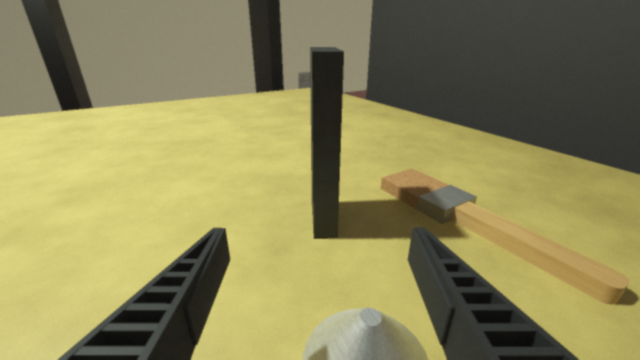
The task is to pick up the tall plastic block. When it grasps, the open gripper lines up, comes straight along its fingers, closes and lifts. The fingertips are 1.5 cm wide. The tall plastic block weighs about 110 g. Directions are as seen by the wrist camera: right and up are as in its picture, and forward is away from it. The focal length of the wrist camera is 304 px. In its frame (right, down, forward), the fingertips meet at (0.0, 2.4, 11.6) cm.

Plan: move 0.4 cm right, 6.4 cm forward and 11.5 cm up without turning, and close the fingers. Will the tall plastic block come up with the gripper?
No.

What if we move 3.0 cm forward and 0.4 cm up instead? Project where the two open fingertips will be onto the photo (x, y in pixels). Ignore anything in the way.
(247, 223) and (391, 223)

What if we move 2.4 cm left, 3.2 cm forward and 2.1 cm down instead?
(197, 273) and (340, 273)
